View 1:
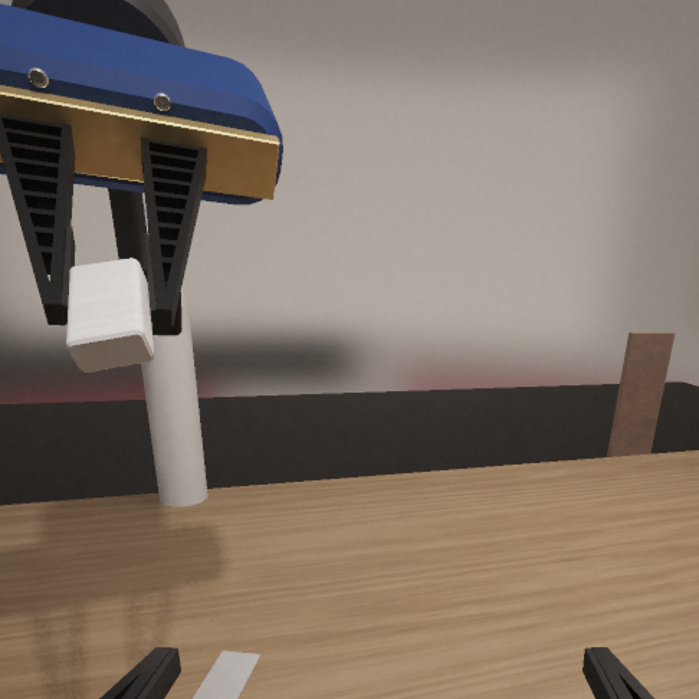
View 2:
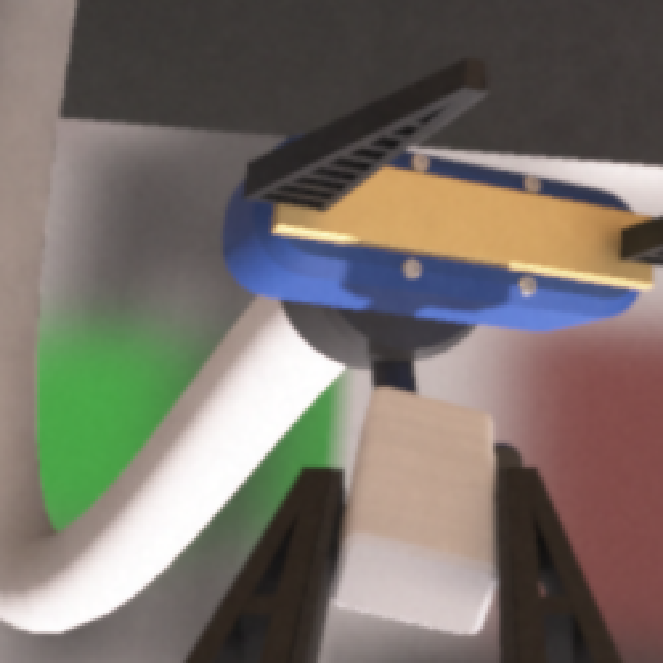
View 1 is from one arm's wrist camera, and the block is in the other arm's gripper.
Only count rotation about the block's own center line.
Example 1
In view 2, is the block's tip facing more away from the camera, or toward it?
Away
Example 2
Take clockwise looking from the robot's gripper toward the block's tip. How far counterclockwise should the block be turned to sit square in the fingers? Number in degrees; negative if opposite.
+15.6
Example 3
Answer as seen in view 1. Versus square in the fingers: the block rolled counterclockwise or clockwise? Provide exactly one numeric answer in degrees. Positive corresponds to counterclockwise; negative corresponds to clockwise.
+15.6
